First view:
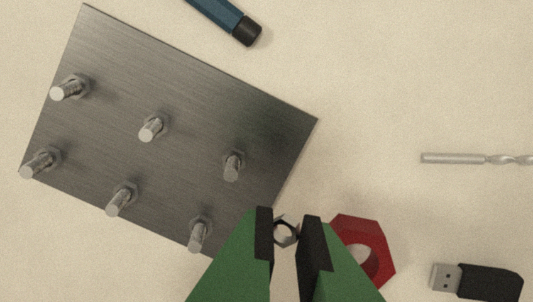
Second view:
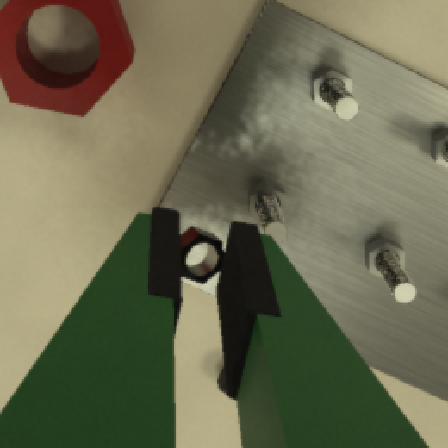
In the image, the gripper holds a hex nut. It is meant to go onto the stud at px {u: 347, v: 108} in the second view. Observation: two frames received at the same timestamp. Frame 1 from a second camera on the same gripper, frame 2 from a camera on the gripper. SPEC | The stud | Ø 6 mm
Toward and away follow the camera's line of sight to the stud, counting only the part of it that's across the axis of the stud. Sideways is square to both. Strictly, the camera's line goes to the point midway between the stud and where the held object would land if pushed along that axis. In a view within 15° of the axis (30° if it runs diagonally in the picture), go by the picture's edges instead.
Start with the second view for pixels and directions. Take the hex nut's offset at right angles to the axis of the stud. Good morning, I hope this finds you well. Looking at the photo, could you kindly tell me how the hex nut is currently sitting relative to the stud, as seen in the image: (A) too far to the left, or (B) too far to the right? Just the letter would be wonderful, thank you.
A
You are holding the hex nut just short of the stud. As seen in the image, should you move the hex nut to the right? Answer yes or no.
Yes
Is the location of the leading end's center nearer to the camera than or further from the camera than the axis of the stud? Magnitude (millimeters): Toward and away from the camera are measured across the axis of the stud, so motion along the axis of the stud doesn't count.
further, 8.1 mm
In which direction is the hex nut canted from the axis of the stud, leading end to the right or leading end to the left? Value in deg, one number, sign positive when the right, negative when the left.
-20
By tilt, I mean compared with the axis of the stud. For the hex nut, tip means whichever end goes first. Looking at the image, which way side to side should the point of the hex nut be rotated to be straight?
Right
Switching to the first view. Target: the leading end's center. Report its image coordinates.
(286, 227)
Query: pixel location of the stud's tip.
(194, 247)
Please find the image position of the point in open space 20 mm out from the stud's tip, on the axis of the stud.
(186, 272)
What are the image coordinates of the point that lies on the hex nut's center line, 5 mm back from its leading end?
(282, 233)
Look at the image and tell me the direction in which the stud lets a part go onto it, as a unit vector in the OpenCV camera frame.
[0.00, -0.26, 0.97]
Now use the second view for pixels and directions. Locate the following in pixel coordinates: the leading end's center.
(192, 250)
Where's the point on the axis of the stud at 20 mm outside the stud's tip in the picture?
(366, 132)
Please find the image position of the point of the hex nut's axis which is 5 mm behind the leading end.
(201, 259)
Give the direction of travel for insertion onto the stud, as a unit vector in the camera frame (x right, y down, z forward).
[0.00, -0.26, 0.97]
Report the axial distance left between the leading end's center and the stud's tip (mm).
29.7 mm
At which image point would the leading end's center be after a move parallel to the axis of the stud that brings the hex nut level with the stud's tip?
(189, 198)
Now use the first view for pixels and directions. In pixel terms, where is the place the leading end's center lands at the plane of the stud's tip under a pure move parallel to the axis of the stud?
(284, 196)
